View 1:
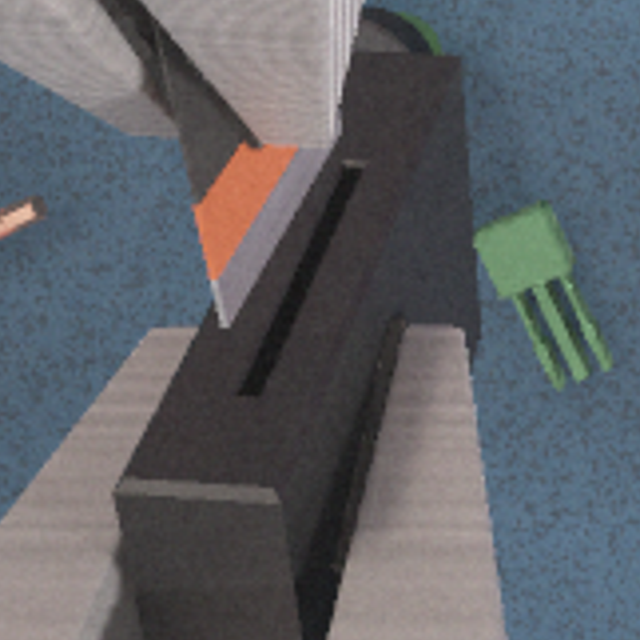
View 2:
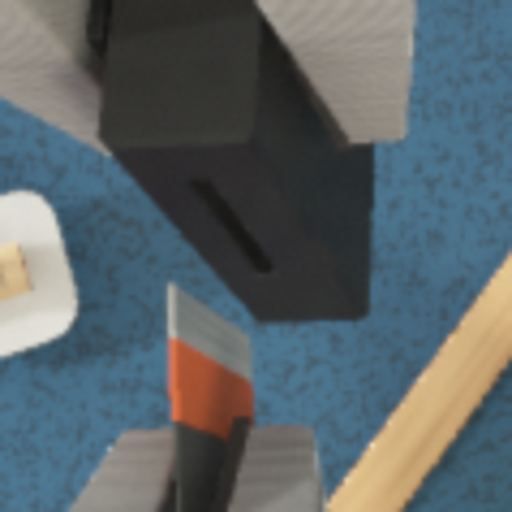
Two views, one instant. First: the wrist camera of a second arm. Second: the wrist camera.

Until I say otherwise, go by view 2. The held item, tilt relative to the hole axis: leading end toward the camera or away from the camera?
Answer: Toward

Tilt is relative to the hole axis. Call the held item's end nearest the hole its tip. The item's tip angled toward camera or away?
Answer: toward

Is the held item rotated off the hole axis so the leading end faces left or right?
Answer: Left

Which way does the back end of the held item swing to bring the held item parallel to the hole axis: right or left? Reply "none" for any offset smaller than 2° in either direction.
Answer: Left

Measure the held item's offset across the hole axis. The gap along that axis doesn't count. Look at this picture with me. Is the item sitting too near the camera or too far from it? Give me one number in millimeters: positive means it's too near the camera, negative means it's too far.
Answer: +3.4 mm

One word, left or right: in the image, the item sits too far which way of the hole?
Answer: left

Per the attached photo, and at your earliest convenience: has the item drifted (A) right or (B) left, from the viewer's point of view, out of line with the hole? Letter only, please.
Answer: B
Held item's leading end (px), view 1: [288, 219]
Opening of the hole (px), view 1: [306, 267]
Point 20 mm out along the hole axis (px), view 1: [278, 60]
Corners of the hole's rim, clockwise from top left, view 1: [345, 162], [363, 163], [259, 394], [236, 392]
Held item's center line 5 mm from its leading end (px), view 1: [276, 163]
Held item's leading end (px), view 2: [212, 313]
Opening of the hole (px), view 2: [235, 232]
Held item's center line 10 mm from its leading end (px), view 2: [217, 438]
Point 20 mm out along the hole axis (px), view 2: [218, 472]
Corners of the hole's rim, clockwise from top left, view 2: [186, 182], [207, 181], [278, 275], [260, 275]
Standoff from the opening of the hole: 7.9 mm
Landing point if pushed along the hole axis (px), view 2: [219, 220]
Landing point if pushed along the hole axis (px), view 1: [299, 299]

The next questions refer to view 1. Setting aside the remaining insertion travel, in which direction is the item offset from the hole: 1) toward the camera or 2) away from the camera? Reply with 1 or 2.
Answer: 1

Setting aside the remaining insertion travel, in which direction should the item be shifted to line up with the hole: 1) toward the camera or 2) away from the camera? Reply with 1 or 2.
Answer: 2
